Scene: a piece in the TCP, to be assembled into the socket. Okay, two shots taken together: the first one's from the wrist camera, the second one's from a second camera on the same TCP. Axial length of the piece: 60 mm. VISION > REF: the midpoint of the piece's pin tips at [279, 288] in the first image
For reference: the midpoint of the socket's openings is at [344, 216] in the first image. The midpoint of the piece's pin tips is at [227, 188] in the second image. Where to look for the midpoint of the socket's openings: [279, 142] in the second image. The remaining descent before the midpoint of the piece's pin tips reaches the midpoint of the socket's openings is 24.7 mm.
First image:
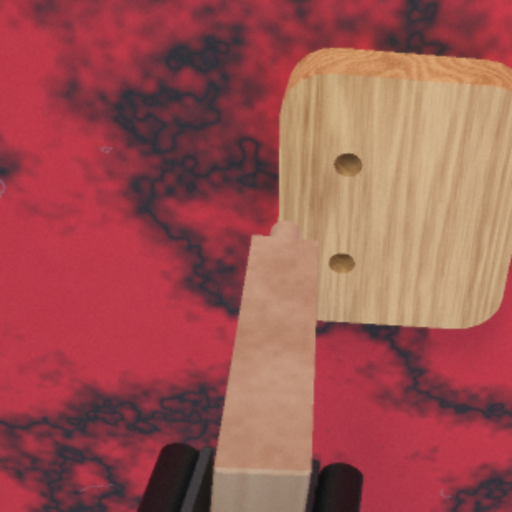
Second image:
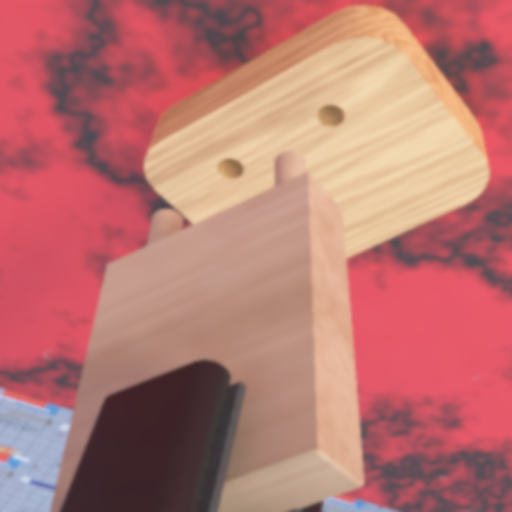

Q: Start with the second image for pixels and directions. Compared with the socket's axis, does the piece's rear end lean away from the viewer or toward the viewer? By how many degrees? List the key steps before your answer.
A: Tip at [227, 188]
30 mm back along its center line: [216, 321]
If it were straight, that would be at [201, 317]
The difference has a component of 2.5 px away from the viewer
At about 3.77 px/mm, that's 2.5 / 3.77 = 0.7 mm
Its rear end leans asin(0.7 / 30) = 1° that way, so its tip points toward the viewer
Answer: Away, 1 degree
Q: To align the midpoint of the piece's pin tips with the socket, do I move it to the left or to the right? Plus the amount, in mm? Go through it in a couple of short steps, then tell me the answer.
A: Tip at [227, 188], socket at [279, 142]
Gap along the axis ≈ 24.7 mm
Pushed straight in, it lands at [243, 111]
Its miss has a component of 40.7 px to the left
Scale that way ≈ 4.38 px/mm
Offset = 40.7 / 4.38 = 9.3 mm
Answer: Right, 9.3 mm
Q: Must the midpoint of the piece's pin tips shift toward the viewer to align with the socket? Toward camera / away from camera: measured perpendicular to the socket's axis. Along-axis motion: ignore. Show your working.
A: The second image: tip at [227, 188], socket at [279, 142]
The first image: tip at [279, 288], socket at [344, 216]
Let g be the gap along the axis, d the offset away from the second image's camera, and s the offset to the right in the second image
s ≈ -9.3 mm
In the second image it looks 10.2 mm out along the axis: 0.66 g + 0.75 d + 0.03 s = 10.2
In the first image it looks -12.0 mm across the axis (right is positive): 0.73 d + 0.68 s = -12.0
Solving: g = 24.7 mm, d = -7.8 mm
Answer: No
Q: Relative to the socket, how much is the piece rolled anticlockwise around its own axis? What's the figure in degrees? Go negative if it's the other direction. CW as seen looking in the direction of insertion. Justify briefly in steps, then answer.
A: Across its tip, its midline runs from [156, 222] to [302, 153]
Matched to the socket, that would run from [160, 225] to [298, 149]
So it's rolled about 4° clockwise
Answer: -4
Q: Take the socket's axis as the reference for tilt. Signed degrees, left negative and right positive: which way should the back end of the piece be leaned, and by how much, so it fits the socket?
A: -5°
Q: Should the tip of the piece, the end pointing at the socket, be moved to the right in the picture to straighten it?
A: Yes
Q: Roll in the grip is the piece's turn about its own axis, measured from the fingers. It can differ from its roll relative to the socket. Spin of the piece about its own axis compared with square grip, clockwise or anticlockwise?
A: Clockwise
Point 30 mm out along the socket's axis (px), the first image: [335, 306]
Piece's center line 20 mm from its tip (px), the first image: [271, 359]
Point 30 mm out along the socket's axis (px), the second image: [266, 242]
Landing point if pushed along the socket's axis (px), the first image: [293, 216]
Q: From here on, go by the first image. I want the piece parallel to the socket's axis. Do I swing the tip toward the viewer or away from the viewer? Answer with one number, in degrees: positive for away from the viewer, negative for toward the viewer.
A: -3
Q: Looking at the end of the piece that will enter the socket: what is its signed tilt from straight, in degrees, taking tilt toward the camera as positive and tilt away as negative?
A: -3°
